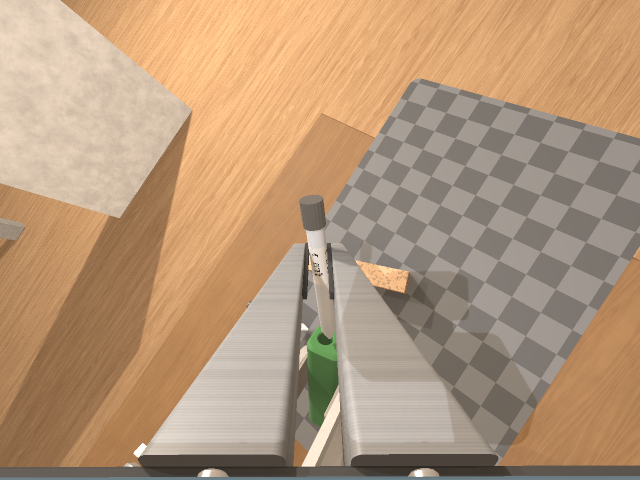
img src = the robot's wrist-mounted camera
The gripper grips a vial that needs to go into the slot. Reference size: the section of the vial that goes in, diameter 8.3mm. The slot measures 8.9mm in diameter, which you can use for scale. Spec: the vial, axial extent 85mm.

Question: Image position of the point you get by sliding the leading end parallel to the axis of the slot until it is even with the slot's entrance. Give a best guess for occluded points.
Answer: [329, 342]
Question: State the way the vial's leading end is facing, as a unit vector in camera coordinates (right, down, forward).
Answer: [0.11, 0.86, 0.50]
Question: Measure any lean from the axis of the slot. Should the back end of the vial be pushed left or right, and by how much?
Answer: Right, 6.4°
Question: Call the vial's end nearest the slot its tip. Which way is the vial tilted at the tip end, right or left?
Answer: Right
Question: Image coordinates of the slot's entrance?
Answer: [325, 338]
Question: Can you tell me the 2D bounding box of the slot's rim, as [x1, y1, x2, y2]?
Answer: [318, 332, 333, 344]
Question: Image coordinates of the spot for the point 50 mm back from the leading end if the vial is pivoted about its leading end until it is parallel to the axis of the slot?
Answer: [331, 266]
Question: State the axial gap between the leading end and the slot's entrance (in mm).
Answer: 3.6 mm
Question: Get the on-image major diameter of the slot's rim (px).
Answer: 15 px
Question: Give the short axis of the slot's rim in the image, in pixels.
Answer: 12 px
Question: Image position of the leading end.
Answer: [329, 337]
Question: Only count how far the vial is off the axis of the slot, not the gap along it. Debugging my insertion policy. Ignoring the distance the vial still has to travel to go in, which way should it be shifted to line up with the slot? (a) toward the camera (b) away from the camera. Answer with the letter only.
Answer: b
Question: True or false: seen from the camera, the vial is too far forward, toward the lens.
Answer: True
